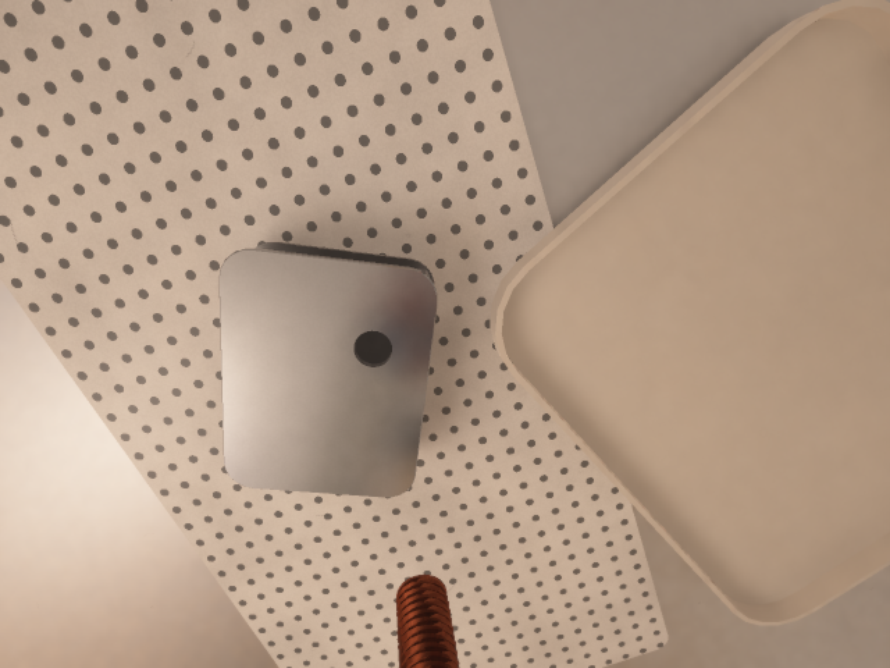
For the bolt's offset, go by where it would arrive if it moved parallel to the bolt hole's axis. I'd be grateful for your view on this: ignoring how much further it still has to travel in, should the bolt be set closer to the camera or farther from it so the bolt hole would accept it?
closer
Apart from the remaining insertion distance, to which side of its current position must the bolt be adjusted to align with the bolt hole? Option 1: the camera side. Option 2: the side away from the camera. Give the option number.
1
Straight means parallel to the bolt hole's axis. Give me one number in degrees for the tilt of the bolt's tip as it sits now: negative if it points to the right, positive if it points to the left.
+4°
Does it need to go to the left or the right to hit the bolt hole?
left
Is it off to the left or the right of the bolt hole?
right
